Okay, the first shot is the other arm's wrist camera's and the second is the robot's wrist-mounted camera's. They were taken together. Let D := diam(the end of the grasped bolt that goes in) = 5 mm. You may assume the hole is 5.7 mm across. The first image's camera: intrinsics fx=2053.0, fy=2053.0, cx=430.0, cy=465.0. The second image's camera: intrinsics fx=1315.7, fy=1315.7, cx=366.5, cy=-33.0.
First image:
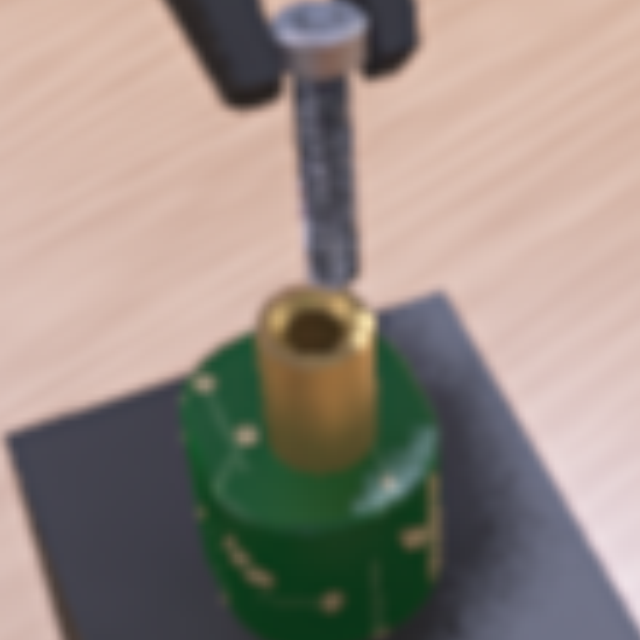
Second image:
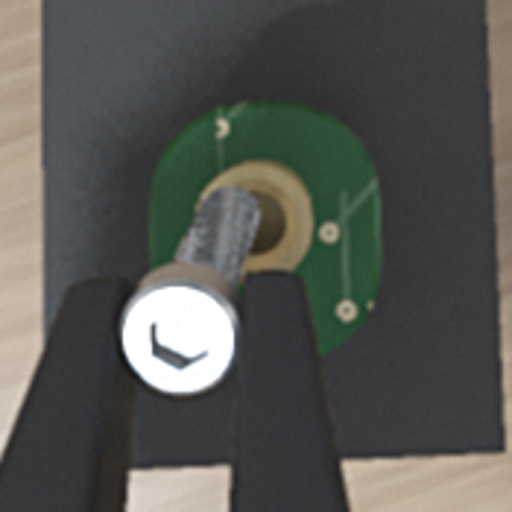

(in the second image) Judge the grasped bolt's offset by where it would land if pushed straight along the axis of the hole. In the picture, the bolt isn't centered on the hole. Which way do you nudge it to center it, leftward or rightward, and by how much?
Rightward, 1.7 mm
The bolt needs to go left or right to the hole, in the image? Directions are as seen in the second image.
Right
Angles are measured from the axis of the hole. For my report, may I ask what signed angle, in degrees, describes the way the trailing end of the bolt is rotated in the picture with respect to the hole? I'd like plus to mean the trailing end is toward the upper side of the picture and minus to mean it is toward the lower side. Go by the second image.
-15.7°
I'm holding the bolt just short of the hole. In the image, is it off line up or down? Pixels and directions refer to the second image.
up
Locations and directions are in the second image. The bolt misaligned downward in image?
No
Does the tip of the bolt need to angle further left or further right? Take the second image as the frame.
Further left
